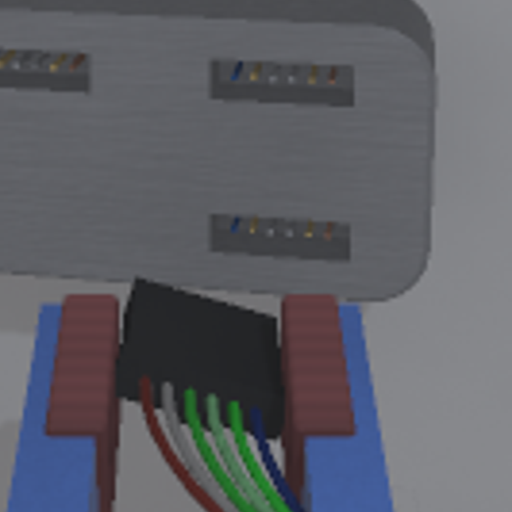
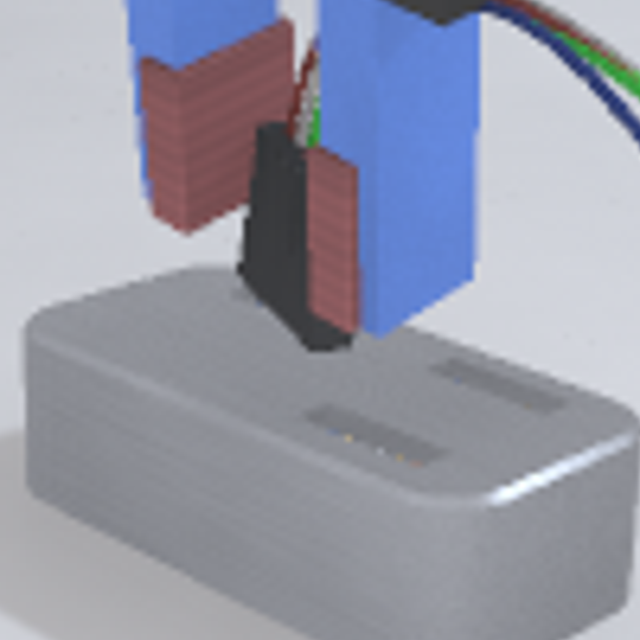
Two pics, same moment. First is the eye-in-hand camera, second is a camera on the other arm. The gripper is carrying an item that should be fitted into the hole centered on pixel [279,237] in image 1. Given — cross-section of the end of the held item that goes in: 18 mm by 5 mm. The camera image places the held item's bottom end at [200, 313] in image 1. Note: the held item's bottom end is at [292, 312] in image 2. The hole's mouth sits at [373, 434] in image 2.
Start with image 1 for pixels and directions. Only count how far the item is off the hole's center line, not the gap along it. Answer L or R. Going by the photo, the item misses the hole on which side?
L
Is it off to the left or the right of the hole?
left
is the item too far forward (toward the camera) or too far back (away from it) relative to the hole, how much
too far back, 6.7 mm
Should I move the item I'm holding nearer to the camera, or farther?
I should move it nearer.
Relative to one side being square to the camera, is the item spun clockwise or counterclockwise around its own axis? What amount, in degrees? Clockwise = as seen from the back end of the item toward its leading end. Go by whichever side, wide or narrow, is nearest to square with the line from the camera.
clockwise, 17°
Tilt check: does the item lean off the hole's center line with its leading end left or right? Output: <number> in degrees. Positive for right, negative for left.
-9
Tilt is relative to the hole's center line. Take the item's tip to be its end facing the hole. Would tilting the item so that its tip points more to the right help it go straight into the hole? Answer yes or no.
yes
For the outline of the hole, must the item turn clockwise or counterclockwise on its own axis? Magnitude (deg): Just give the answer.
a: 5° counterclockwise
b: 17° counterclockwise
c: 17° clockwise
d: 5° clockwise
b
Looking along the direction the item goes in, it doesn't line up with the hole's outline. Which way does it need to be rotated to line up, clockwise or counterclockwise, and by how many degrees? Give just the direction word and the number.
counterclockwise 17
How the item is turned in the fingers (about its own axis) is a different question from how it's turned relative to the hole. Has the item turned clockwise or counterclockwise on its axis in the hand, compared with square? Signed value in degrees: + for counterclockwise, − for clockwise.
-17
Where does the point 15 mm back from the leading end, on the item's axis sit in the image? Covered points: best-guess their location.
[200, 380]
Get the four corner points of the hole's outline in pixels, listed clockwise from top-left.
[209, 213], [350, 223], [349, 262], [209, 252]
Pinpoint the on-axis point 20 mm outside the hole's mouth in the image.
[260, 311]
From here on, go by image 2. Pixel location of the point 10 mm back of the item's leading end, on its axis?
[305, 229]
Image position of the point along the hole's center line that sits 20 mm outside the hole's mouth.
[380, 261]
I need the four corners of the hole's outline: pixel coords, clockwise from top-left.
[295, 416], [330, 403], [453, 453], [419, 467]
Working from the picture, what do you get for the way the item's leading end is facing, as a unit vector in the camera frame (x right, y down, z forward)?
[-0.16, 0.88, 0.45]
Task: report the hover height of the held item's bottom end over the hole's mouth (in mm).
13.0 mm
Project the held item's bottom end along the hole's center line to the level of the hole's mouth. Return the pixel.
[289, 423]
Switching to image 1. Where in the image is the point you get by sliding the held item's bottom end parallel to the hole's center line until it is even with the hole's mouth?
[216, 266]
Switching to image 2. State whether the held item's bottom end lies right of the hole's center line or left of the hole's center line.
left
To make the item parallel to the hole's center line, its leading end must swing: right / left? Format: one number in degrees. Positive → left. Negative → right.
-7
